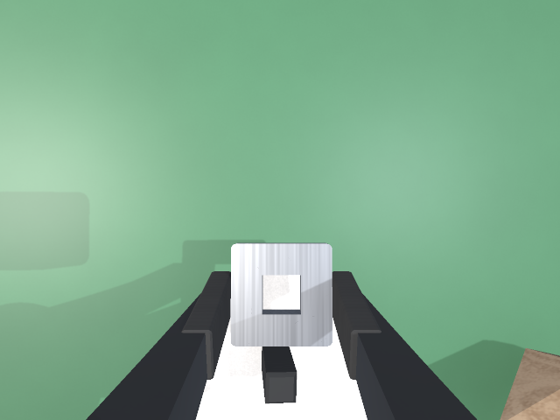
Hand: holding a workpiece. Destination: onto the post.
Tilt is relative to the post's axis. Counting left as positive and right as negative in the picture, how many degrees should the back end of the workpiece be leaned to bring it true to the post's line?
-5°

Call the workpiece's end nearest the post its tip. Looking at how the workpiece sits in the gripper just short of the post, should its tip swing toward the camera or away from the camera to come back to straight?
Its tip should swing 5° toward the camera.

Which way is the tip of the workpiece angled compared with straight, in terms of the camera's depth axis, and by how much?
Away from the camera, 5°

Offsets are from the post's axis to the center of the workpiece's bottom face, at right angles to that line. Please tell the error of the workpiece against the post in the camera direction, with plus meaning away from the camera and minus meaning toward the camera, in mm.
-38.0 mm

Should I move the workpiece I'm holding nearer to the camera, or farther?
I should move it farther.
